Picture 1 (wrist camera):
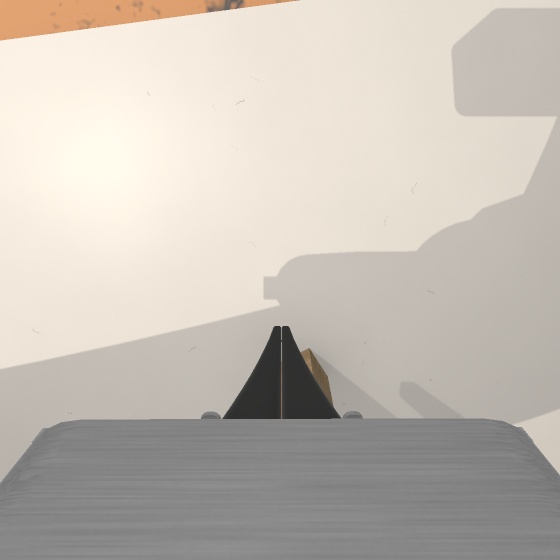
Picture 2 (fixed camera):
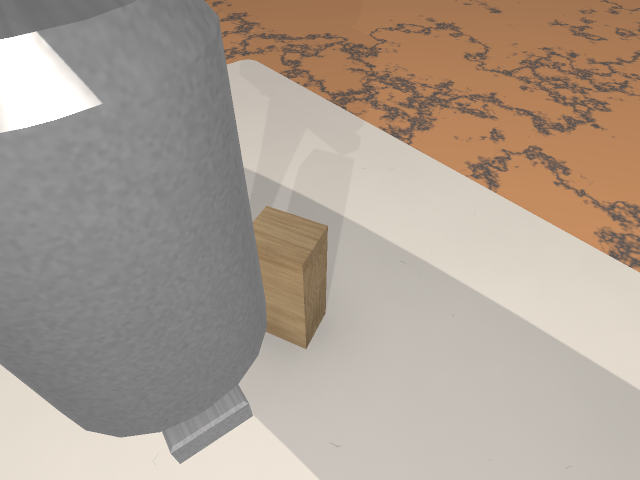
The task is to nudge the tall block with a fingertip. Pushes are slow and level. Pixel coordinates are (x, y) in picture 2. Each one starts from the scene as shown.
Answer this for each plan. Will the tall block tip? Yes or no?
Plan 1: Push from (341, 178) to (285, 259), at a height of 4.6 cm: Yes
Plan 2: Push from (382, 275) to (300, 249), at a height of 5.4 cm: Yes
